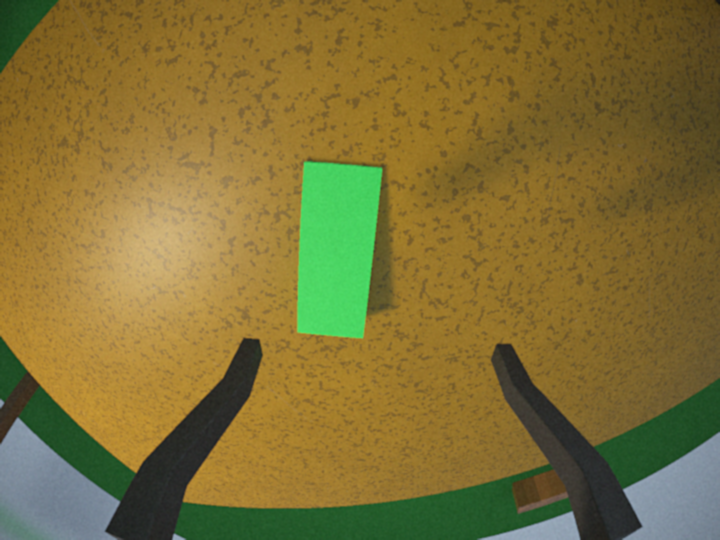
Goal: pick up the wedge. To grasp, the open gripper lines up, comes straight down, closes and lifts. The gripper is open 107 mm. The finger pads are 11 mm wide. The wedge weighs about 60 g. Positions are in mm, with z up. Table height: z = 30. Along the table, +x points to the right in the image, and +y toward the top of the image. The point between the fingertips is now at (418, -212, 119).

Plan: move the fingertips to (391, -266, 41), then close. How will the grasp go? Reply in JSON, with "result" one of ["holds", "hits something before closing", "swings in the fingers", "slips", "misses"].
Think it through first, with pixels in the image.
Open fingertips: (263, 326) and (409, 332)
Their height above the table: 11 mm
Way in: clear.
The fingers overlap it by 12 mm from their tips.
They meet a corner or a slope.
That's too steep for friction to hold.
Answer: {"result": "slips"}

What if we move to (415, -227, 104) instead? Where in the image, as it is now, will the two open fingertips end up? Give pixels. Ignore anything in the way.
(267, 348) and (472, 353)

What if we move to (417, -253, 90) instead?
(284, 362) and (462, 366)

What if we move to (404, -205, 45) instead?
(267, 255) and (438, 260)

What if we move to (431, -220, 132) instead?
(286, 382) and (521, 381)

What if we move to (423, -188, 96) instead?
(275, 277) and (500, 283)

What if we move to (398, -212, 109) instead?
(227, 331) and (447, 339)

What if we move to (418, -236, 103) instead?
(276, 359) and (474, 363)

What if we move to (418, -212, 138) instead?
(251, 378) and (504, 382)
